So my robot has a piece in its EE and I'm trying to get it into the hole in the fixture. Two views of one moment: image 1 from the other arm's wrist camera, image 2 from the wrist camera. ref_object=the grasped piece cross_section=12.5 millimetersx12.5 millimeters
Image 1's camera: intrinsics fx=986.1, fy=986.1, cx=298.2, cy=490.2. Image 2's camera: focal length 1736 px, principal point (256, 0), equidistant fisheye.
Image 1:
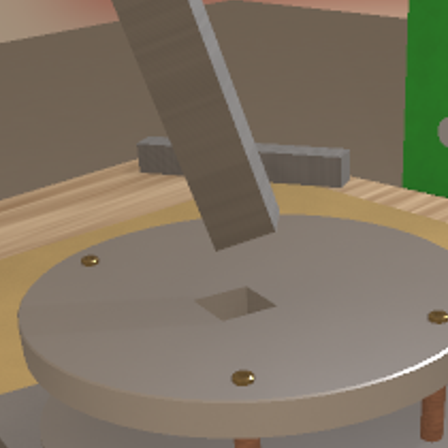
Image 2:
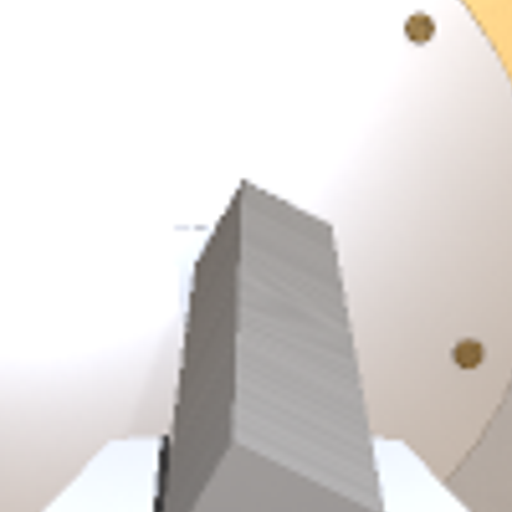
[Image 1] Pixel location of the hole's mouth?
(234, 303)
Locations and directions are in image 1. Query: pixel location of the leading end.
(248, 230)
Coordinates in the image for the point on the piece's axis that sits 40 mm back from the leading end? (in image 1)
(167, 24)
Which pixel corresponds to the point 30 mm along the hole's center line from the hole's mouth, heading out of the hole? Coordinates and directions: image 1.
(225, 158)
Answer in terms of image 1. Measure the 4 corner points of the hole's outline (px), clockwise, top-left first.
(193, 300), (246, 286), (277, 306), (222, 321)
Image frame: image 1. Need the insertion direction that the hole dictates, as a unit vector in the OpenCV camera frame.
[0.03, 0.83, 0.56]
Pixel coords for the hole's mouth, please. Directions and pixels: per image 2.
(225, 271)
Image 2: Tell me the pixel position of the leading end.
(263, 244)
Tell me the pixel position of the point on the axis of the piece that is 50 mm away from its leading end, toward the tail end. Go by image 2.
(265, 369)
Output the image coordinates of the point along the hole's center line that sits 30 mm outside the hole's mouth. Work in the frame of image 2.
(258, 265)
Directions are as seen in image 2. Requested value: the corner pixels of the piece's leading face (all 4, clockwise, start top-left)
(242, 178), (331, 225), (283, 310), (194, 264)
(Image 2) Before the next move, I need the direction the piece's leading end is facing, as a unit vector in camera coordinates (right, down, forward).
[0.00, -0.10, 0.99]
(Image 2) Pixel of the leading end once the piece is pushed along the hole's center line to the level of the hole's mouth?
(245, 249)
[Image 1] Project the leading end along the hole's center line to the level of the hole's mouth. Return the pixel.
(252, 305)
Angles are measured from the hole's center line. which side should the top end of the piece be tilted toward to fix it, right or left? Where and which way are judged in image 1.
right
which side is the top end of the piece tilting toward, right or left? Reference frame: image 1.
left
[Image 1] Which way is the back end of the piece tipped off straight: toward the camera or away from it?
The back end is tipped away from the camera.
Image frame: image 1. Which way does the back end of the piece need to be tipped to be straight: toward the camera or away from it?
The back end needs to be tipped toward the camera.
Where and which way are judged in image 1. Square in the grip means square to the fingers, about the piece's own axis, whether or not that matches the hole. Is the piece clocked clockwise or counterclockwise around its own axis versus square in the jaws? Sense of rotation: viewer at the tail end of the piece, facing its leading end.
Clockwise
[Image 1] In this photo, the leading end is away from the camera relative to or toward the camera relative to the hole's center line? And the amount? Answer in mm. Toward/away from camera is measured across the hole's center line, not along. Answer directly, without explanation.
Toward, 1.5 mm
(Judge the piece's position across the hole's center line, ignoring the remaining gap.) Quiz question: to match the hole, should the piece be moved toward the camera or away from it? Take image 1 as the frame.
Away from it
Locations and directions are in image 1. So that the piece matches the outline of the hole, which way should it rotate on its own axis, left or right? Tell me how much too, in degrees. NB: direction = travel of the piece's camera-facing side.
Right, 35 deg
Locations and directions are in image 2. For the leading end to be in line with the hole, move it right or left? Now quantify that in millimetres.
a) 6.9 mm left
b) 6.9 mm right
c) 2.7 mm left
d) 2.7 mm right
c
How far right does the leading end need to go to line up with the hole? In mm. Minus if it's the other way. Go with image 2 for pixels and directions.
-2.7
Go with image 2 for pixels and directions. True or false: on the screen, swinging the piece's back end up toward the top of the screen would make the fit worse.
False
